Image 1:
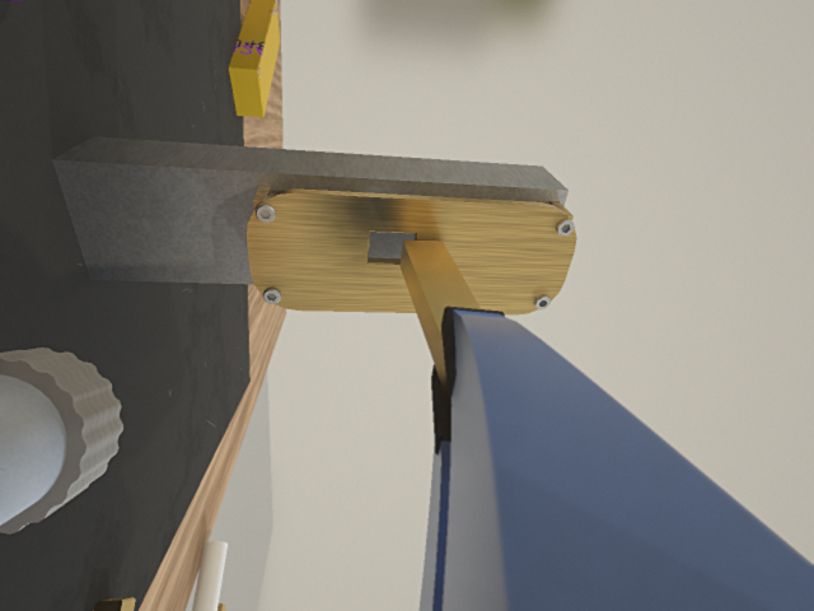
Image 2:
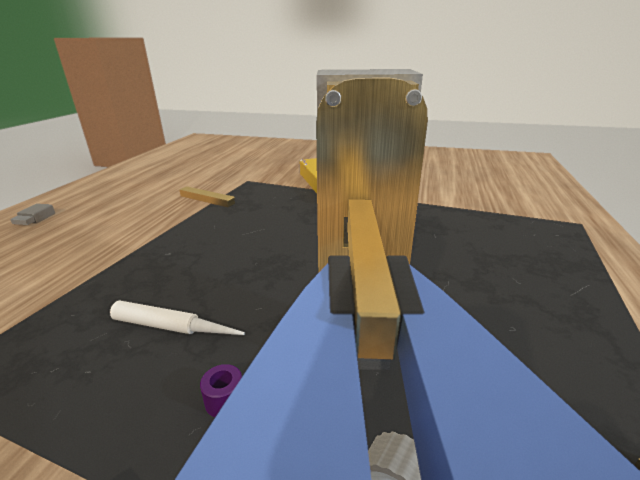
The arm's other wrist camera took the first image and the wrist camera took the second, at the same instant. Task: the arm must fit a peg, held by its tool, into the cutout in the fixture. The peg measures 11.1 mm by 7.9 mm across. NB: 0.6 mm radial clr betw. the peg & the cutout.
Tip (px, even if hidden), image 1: [420, 252]
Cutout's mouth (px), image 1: [391, 248]
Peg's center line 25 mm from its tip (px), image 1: [442, 300]
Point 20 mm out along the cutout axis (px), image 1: [397, 286]
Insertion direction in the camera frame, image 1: [-0.10, -0.56, 0.82]
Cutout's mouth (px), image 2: [356, 232]
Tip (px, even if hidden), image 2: [359, 213]
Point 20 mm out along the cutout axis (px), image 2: [360, 261]
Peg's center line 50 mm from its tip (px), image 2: [369, 287]
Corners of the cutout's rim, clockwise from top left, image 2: [344, 217], [369, 217], [367, 247], [343, 247]
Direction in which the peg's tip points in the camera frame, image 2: [0.05, -0.41, 0.91]
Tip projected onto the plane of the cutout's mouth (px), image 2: [358, 213]
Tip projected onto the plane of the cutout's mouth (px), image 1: [420, 251]
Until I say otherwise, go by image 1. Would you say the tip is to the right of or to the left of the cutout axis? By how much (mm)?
Right, 7.6 mm
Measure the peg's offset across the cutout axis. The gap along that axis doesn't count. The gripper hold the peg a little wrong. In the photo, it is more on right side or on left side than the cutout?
Right side
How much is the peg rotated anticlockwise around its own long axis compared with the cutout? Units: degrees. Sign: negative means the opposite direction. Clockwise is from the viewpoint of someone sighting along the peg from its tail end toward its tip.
-1
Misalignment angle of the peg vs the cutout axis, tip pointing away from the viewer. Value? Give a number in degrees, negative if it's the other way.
0
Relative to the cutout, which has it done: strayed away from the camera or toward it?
away
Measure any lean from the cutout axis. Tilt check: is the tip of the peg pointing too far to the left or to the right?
left
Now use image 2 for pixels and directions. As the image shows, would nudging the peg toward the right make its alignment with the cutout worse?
Yes
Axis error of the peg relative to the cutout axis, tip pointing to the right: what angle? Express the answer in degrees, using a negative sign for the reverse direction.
1
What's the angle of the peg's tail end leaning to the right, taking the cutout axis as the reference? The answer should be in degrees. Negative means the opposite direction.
-1
